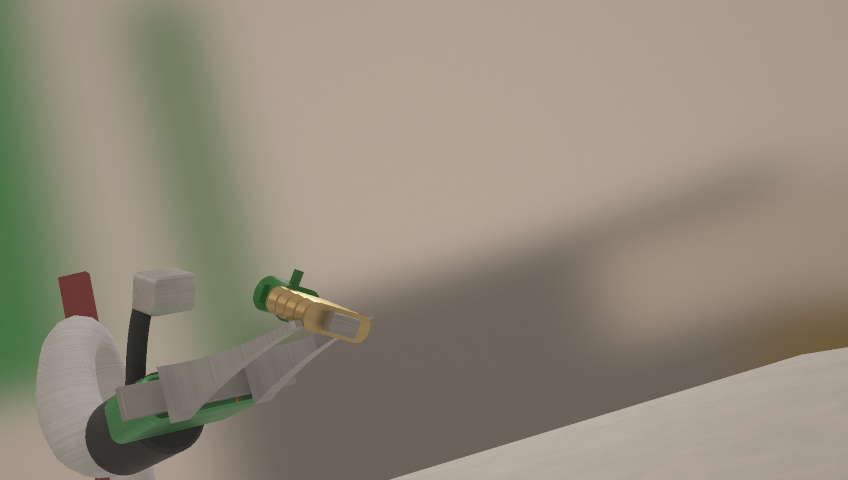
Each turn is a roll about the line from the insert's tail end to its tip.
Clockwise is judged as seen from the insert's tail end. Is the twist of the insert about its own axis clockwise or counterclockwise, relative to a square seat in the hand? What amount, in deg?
17.3° counterclockwise
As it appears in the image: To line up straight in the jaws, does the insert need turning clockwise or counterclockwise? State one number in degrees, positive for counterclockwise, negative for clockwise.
17.3
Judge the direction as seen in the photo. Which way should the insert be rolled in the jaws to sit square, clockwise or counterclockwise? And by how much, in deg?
17.3° counterclockwise
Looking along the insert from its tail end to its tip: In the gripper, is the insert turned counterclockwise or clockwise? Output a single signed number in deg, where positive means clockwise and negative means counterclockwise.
-17.3
